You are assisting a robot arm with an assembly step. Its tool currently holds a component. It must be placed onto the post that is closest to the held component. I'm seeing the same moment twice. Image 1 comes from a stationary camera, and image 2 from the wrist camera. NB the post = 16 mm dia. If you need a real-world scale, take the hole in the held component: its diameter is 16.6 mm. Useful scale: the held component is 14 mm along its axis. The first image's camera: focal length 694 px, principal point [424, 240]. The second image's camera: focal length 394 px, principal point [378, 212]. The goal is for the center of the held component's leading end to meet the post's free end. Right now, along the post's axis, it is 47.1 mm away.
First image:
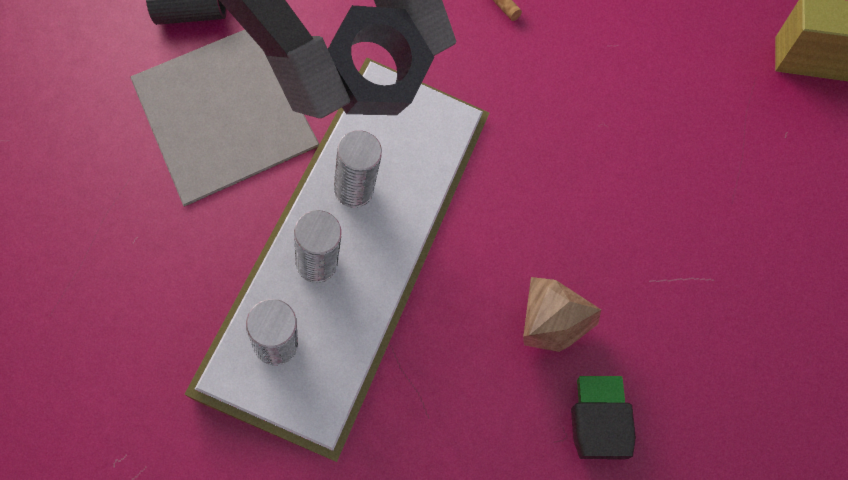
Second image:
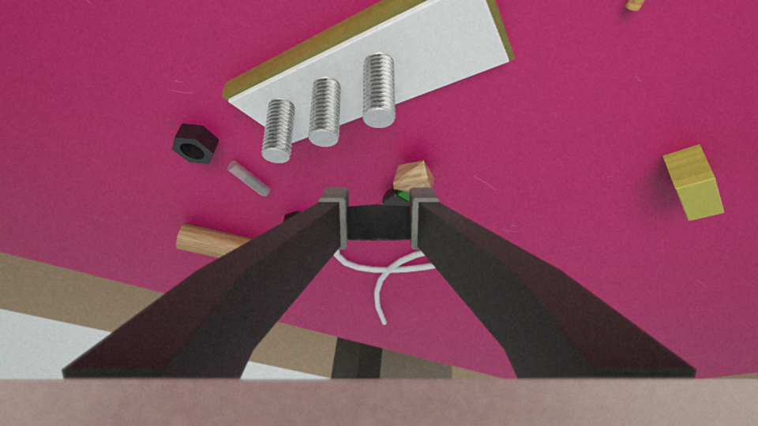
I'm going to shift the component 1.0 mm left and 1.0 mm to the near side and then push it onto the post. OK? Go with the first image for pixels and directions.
No. That move goes the wrong way. Tilt the component's back end 11.8 degrees left and 12.8 degrees to the far side, pivoting on its leading end. Shift the component 1.0 mm right and 1.0 mm to the near side. Then slide it straight on.
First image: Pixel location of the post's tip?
[359, 149]
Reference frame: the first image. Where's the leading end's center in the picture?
[368, 70]
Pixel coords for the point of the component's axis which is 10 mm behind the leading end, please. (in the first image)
[378, 58]
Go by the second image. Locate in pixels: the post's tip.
[379, 118]
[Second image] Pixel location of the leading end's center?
[378, 208]
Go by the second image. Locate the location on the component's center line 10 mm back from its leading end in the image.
[379, 231]
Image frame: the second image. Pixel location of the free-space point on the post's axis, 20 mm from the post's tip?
[379, 155]
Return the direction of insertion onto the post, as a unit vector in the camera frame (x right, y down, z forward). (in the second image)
[0.00, -0.92, 0.39]
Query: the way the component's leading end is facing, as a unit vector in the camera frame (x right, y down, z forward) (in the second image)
[0.00, -1.00, 0.10]
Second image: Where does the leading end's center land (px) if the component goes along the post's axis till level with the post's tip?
[378, 117]
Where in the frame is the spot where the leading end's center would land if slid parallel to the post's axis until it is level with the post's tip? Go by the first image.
[357, 146]
